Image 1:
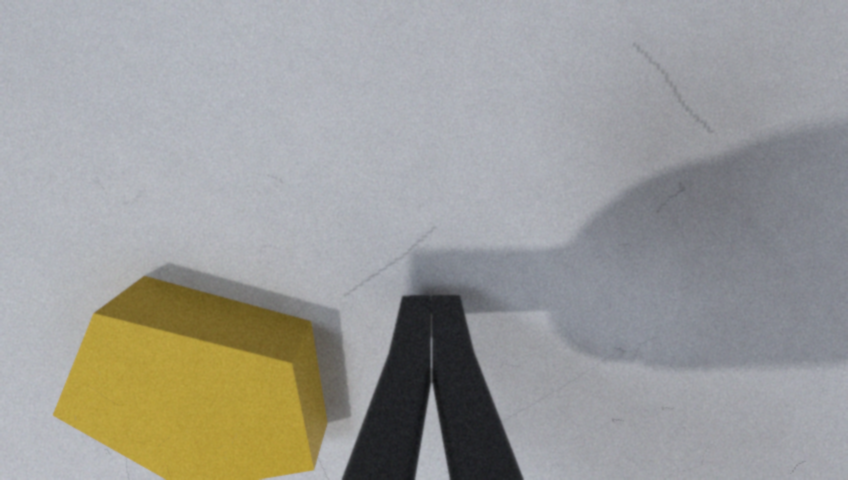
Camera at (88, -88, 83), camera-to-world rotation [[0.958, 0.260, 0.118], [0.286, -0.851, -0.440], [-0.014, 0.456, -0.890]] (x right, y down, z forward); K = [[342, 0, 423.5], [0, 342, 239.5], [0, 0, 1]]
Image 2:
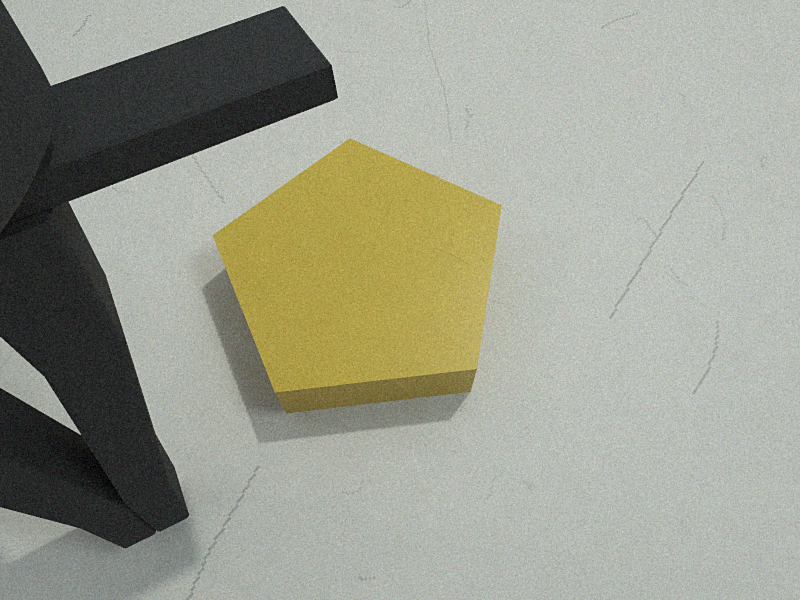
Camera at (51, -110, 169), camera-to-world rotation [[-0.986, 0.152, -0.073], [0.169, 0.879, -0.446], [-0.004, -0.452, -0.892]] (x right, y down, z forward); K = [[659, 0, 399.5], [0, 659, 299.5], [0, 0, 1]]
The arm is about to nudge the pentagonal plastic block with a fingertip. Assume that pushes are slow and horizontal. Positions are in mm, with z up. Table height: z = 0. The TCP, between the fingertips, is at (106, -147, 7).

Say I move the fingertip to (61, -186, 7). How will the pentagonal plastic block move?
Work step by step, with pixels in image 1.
The push goes from (431, 313) to (259, 372).
In image 1, it goes mostly left.
The center of mass is at (207, 395). Projected to the push's height, it's at (210, 390).
The push's line passes through the center of mass.
Pushing left, through the center of mass, slides it with almost no turn.
Answer: It slides along with almost no turn.

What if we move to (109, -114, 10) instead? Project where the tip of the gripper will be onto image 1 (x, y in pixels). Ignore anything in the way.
(485, 215)

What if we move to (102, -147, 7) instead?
(416, 309)
